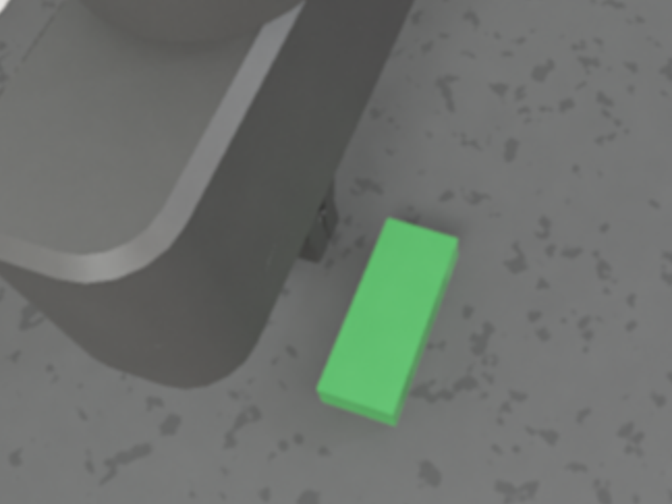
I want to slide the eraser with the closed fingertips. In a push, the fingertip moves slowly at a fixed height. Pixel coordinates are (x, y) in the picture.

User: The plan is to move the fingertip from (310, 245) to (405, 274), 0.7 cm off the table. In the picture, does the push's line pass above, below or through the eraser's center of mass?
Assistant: Above it

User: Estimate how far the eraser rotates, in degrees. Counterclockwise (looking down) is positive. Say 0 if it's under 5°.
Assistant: -27
